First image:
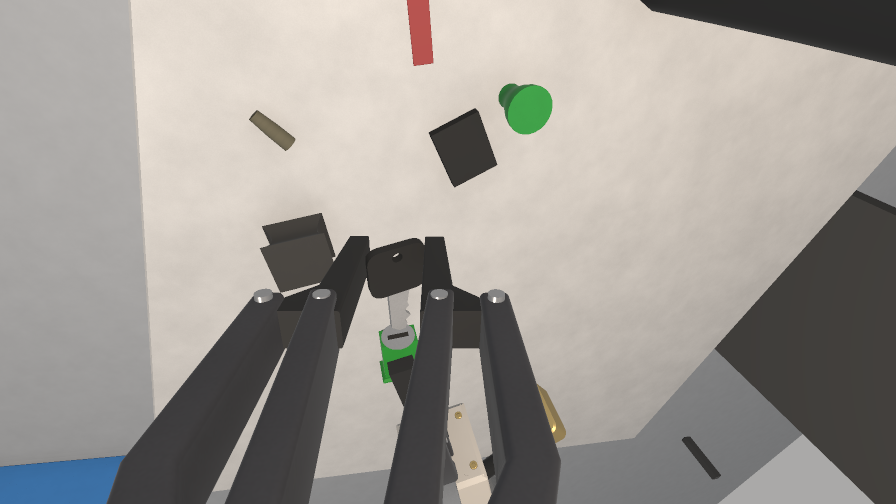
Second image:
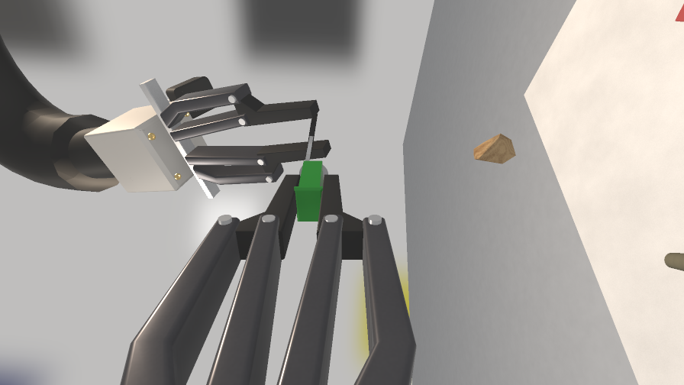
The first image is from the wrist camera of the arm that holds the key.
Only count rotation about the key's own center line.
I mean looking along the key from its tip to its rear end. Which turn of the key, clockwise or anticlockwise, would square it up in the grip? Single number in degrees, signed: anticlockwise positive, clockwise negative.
25

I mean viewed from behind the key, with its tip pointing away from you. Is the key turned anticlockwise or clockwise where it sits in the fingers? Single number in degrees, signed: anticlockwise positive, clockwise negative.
25

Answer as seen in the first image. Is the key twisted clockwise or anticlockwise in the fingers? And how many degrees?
25° anticlockwise

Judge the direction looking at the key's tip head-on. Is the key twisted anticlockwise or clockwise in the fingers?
Clockwise
